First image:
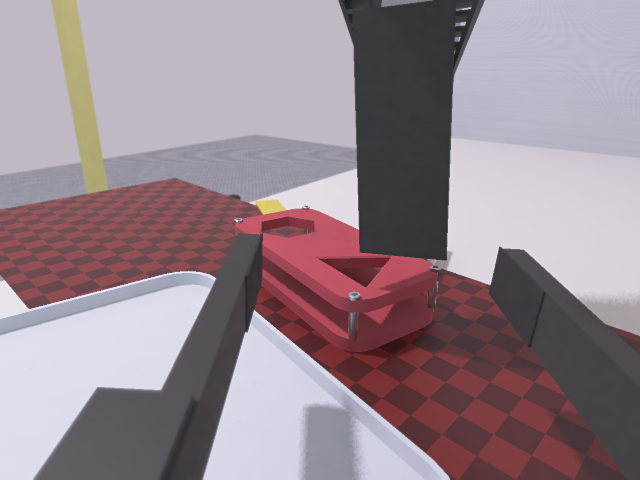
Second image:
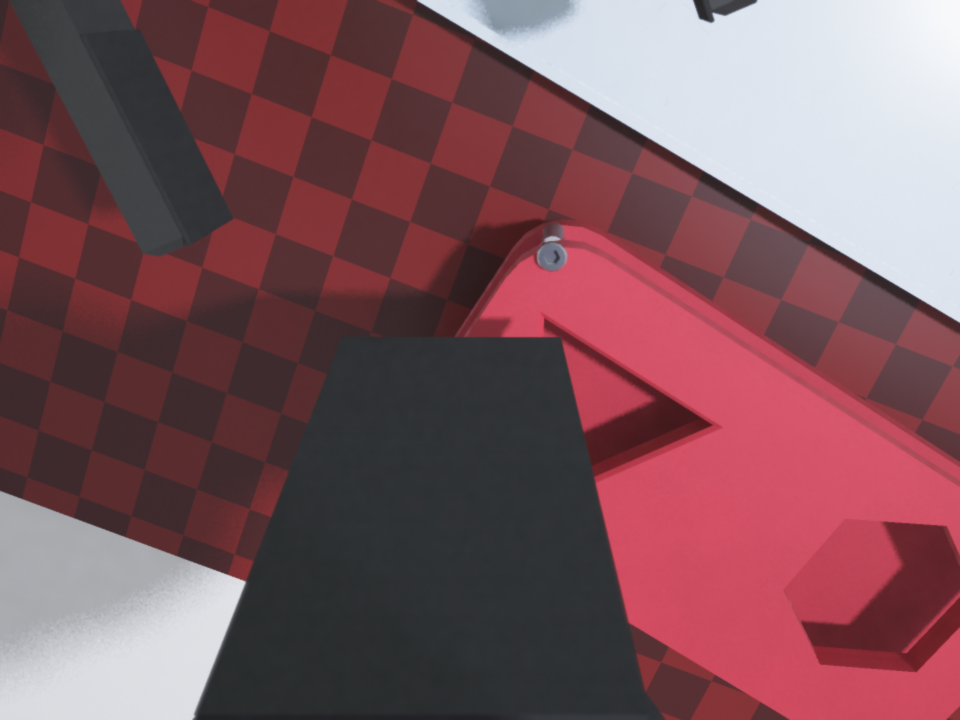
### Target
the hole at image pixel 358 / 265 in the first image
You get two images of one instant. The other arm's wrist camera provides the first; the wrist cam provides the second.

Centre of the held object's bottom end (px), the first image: (407, 248)
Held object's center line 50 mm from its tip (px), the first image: (407, 148)
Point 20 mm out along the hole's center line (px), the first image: (359, 232)
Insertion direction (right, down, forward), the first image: [-0.01, 0.93, 0.37]
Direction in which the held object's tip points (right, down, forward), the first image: [0.06, 0.95, 0.32]
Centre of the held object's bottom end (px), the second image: (451, 395)
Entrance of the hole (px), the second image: (596, 419)
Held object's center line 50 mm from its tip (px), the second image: (443, 519)
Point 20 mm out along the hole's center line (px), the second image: (598, 456)
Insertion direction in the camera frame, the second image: [0.08, -0.32, 0.94]
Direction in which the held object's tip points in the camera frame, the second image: [0.00, -0.34, 0.94]
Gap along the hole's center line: 21 mm
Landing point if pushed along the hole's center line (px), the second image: (462, 361)
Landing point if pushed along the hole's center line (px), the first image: (403, 284)

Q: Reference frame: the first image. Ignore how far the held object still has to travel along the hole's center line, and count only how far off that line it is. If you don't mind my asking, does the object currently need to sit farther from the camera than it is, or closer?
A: farther

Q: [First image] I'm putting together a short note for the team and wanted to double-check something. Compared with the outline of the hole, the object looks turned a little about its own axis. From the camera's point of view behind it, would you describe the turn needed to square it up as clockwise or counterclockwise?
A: Clockwise

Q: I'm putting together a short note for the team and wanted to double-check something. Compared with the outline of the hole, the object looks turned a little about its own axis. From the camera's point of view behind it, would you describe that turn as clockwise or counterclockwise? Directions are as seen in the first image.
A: Counterclockwise

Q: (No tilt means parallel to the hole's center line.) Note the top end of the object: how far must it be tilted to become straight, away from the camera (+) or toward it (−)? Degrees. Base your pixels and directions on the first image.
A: -3°

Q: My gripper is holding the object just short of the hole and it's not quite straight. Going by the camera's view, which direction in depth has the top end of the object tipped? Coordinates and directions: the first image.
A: Away from the camera

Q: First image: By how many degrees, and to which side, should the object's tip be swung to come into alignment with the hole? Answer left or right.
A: 4 degrees, left
